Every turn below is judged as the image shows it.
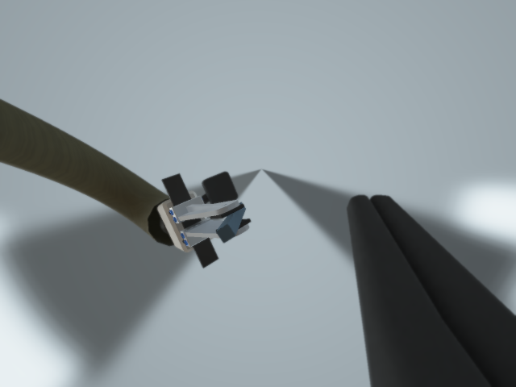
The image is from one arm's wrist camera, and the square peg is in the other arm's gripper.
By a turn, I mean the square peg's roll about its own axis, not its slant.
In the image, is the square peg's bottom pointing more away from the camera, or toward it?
Toward
